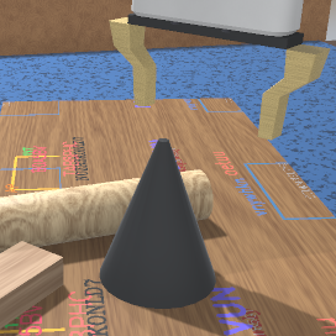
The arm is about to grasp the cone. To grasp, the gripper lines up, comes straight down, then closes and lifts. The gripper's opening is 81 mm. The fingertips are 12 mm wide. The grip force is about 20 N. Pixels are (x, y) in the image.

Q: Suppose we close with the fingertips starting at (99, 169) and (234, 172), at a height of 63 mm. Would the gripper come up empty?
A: Yes.
